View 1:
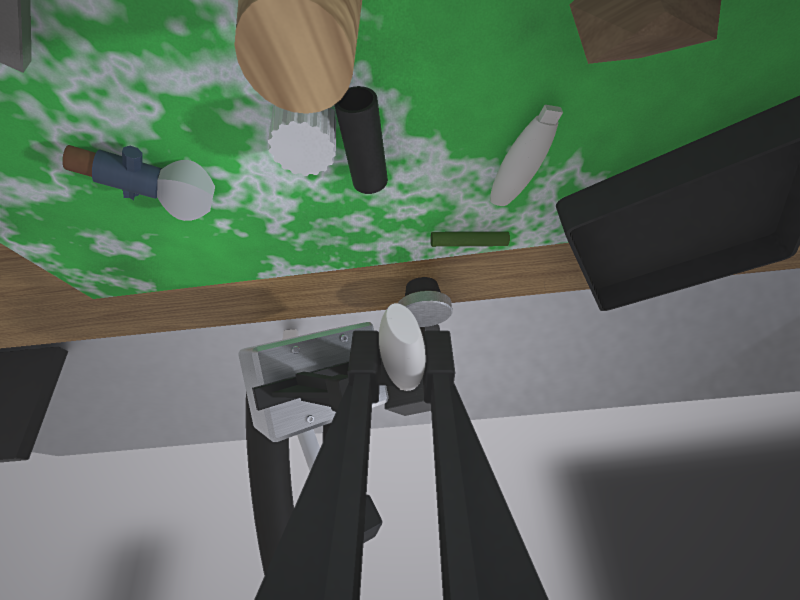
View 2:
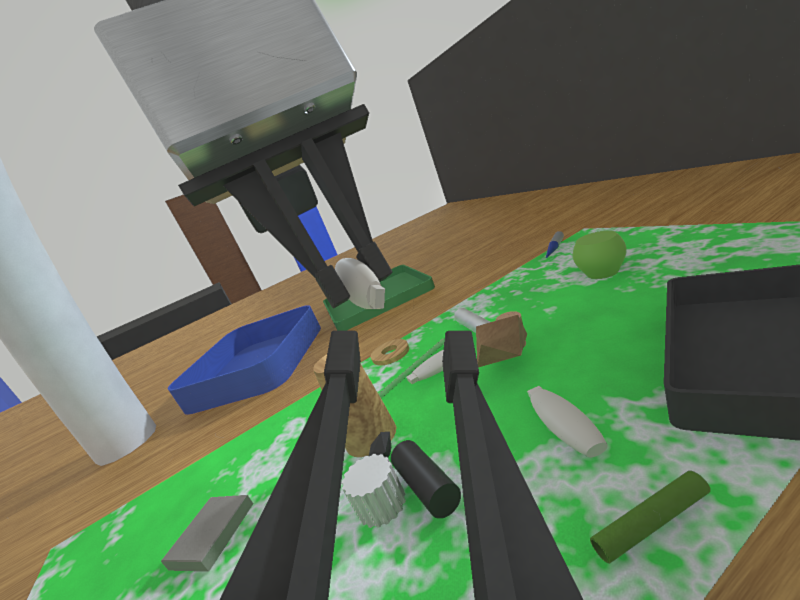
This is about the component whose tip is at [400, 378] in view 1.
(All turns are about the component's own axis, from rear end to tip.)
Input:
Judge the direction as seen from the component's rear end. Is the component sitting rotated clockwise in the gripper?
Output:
No

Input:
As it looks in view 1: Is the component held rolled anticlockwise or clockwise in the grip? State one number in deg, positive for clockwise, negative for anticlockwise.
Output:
-28.0

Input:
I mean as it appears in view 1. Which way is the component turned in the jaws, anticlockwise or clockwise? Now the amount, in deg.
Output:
Anticlockwise, 28.0°

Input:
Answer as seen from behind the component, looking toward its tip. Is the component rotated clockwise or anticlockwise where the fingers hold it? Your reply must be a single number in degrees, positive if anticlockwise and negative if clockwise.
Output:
28.0

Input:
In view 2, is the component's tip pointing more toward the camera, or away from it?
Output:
Toward
